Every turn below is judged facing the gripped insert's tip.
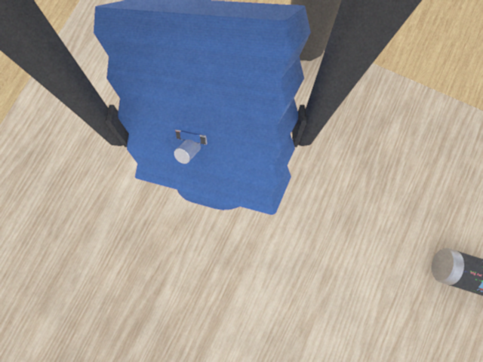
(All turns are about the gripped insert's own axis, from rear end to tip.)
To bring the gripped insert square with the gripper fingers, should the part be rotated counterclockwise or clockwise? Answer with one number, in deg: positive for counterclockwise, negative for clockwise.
-21

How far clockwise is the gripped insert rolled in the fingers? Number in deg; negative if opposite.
-21
